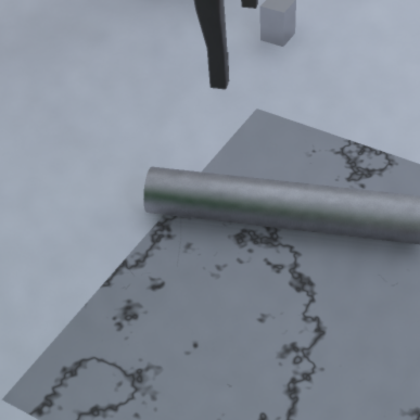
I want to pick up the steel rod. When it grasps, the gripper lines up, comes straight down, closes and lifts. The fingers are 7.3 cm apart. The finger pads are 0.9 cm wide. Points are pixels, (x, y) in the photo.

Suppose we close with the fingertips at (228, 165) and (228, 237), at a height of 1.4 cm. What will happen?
It swings in the fingers, since they grip too far from its center of mass.
